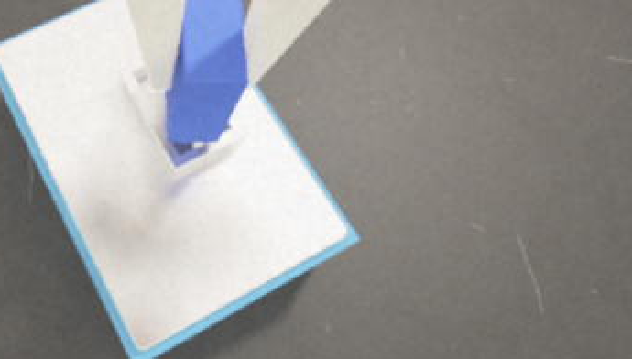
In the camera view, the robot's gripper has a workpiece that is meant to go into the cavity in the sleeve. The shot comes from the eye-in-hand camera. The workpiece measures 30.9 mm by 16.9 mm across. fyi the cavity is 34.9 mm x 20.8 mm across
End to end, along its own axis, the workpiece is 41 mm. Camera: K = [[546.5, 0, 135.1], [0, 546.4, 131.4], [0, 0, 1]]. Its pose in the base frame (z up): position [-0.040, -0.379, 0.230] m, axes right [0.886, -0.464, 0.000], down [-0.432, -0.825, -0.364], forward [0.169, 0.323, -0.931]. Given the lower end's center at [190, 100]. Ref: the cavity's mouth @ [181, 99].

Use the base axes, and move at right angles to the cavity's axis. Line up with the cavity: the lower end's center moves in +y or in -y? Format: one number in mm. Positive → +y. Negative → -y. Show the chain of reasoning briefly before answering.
Move right ≈ -3.1 mm, along [0.77, -0.64, 0.00]
Move away from the camera ≈ 1.5 mm, along [0.64, 0.77, 0.00]
y: -3.1 × -0.64 + 1.5 × 0.77 = 3.1 mm
Answer: 3.1
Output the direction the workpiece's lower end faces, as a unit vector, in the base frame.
[-0.07, -0.01, -1.00]
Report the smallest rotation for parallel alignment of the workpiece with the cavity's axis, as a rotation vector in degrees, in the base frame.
[0, -4, 0]
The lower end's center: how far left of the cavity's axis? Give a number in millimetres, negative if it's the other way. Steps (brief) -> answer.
Lower end at [190, 100], cavity at [181, 99]
Gap along the axis ≈ 3.9 mm
Pushed straight in, it lands at [189, 105]
Its miss has a component of 9.0 px right
Scale that way ≈ 2.93 px/mm
Offset = 9.0 / 2.93 = 3.1 mm
Answer: -3.1
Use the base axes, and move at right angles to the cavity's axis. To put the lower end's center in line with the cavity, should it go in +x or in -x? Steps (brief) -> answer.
Move right ≈ -3.1 mm, along [0.77, -0.64, 0.00]
Move away from the camera ≈ 1.5 mm, along [0.64, 0.77, 0.00]
x: -3.1 × 0.77 + 1.5 × 0.64 = -1.4 mm
Answer: -x
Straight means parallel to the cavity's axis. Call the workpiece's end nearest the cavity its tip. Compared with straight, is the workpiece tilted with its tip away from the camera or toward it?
It's tilted with its tip toward the camera.
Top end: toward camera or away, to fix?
toward
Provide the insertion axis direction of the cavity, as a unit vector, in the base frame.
[0.00, 0.00, -1.00]
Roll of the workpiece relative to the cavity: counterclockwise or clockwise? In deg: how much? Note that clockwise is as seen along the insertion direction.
28° clockwise
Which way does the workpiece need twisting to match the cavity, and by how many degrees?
Counterclockwise, 28°
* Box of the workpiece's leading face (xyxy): [165, 61, 216, 142]
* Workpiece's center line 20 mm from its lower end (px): [200, 70]
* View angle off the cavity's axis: 25°
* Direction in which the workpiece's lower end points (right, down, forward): [-0.06, 0.40, 0.91]
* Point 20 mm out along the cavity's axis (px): [186, 72]
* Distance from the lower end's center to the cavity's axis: 3.4 mm
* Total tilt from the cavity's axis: 4°
